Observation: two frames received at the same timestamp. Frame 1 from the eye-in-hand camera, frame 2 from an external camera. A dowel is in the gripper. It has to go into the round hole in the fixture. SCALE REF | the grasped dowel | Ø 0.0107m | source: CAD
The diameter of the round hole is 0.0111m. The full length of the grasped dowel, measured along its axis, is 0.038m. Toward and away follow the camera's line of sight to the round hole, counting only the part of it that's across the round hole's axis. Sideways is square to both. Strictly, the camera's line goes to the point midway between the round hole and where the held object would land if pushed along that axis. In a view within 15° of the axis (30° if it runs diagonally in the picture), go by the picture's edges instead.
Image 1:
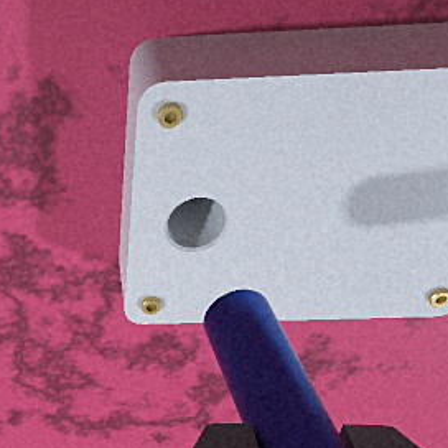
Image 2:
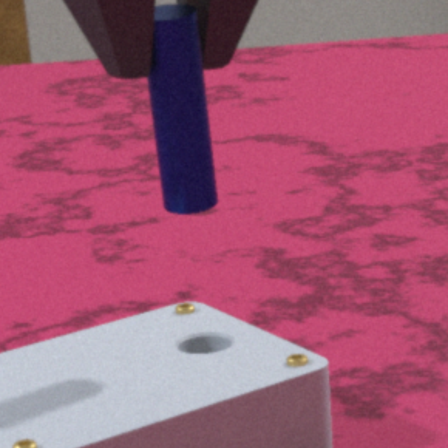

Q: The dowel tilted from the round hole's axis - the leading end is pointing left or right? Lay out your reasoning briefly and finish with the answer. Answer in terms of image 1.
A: Leading end at [236, 317]
20 mm back along its center line: [274, 399]
If it were straight, that would be at [260, 408]
The difference has a component of 16.4 px right
At about 7.41 px/mm, that's 16.4 / 7.41 = 2.2 mm
Its back end leans asin(2.2 / 20) = 6° that way, so its leading end points left
So: Left
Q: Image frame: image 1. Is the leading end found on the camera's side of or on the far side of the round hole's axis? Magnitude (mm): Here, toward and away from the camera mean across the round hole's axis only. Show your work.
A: Image 1: leading end at [236, 317], round hole at [196, 225]
Image 2: leading end at [190, 203], round hole at [204, 342]
Let g be the gap along the axis, d the offset away from image 1's camera, and s the offset to the right in image 1
s ≈ 2.7 mm
In image 1 it looks 15.8 mm out along the axis: 0.57 g + 0.82 d - 0.01 s = 15.8
In image 2 it looks 27.0 mm out along the axis: 0.94 g + 0.23 d - 0.27 s = 27.0
Solving: g = 29.9 mm, d = -1.5 mm
So: Camera's side, 1.5 mm
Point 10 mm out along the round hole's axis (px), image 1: [204, 256]
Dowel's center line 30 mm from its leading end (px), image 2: [172, 53]
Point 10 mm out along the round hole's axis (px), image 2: [200, 296]
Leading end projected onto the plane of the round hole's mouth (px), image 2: [202, 348]
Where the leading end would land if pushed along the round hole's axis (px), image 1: [209, 213]
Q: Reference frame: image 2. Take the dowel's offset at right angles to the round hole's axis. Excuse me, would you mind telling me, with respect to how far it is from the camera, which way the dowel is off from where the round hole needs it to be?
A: Too near the camera
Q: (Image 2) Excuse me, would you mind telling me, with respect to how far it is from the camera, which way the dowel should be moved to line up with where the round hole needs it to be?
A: Farther from the camera
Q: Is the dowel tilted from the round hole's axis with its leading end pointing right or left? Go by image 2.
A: Right
